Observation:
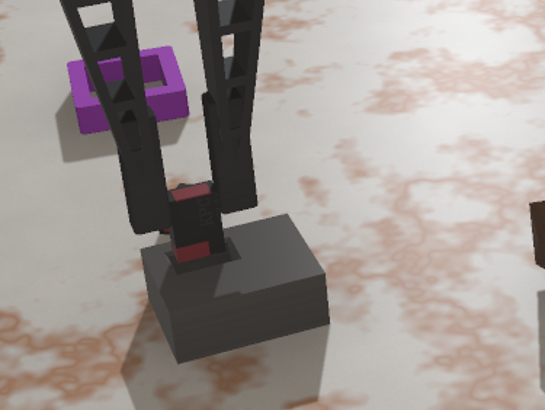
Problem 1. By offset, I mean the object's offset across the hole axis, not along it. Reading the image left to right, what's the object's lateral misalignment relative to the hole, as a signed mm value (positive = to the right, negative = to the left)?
-0.8 mm
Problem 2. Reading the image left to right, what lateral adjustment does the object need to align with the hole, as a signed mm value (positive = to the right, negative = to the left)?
+0.8 mm
